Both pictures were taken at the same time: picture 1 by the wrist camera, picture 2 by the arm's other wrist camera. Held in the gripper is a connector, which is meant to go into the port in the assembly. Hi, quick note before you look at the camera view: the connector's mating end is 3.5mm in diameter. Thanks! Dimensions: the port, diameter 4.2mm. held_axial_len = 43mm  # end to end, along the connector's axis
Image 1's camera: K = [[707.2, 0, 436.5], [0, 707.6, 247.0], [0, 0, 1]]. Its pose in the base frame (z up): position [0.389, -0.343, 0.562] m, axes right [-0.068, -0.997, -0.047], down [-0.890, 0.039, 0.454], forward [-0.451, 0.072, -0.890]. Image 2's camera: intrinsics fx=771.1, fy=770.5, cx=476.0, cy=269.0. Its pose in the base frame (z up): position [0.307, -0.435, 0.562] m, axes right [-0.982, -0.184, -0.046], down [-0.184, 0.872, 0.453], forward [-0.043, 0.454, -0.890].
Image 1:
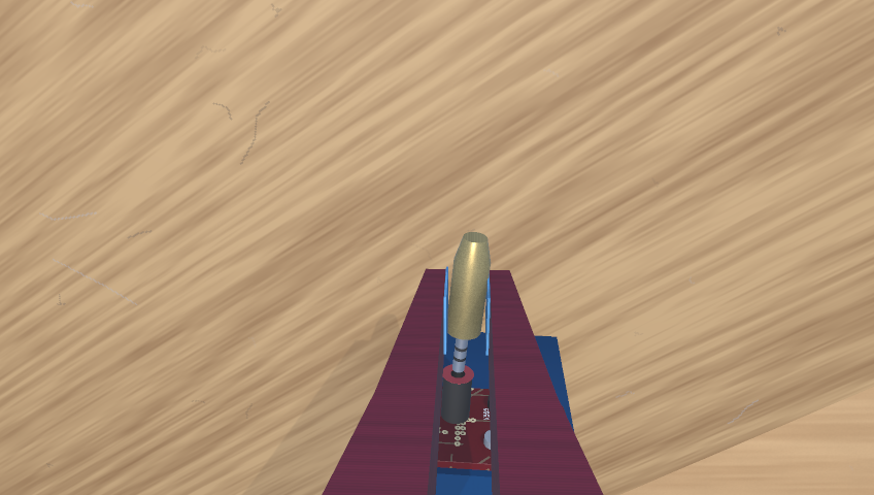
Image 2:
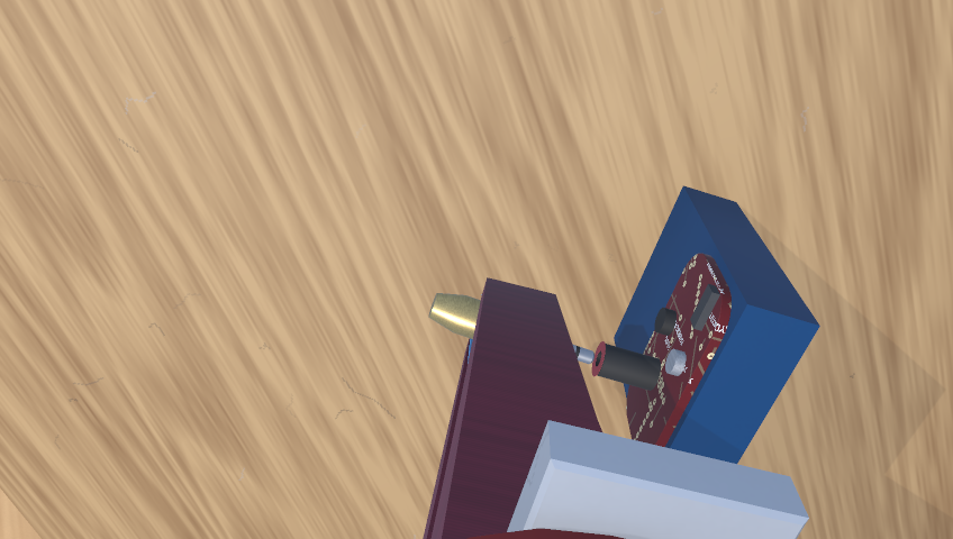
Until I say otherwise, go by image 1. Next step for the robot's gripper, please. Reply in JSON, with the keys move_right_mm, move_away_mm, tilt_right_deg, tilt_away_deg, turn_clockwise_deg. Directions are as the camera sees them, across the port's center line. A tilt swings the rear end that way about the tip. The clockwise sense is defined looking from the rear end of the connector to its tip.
{"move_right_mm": 0.0, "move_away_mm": 0.5, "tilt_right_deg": -3, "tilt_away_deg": 0, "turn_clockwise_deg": 0}
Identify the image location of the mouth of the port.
(457, 373)
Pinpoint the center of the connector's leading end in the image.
(458, 370)
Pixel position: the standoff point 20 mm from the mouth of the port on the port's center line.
(461, 315)
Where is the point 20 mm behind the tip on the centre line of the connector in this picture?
(465, 311)
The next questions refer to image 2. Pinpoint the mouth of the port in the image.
(598, 358)
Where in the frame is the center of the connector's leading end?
(592, 358)
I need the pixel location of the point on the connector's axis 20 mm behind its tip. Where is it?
(519, 333)
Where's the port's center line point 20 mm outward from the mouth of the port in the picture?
(523, 337)
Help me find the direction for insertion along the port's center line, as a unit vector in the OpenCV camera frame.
[0.96, 0.28, 0.09]
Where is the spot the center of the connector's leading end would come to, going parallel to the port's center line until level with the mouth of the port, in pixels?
(598, 360)
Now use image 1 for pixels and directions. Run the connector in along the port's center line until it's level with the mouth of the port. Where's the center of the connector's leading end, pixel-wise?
(457, 374)
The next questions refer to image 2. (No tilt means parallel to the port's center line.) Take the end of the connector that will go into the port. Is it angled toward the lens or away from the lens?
Away from the lens
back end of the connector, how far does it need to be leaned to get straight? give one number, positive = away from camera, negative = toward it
+2°
